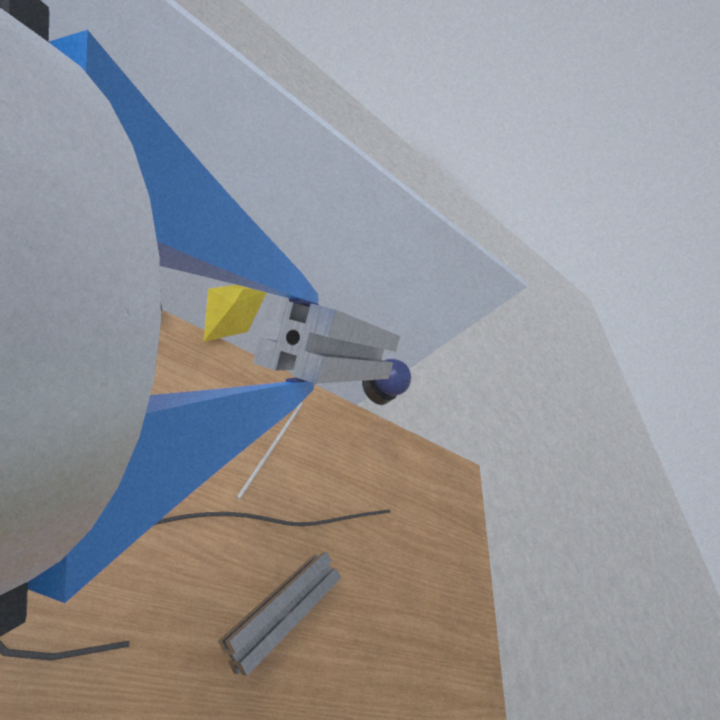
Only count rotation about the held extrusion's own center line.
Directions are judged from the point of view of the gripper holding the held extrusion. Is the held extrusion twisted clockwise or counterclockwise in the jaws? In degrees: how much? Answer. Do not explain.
clockwise, 12 deg
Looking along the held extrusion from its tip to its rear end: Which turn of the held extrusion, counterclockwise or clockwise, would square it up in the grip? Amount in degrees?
clockwise, 12 deg
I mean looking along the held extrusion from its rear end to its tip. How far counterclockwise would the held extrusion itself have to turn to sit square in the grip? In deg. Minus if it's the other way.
12
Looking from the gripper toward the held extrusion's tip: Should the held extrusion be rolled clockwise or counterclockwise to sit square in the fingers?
counterclockwise
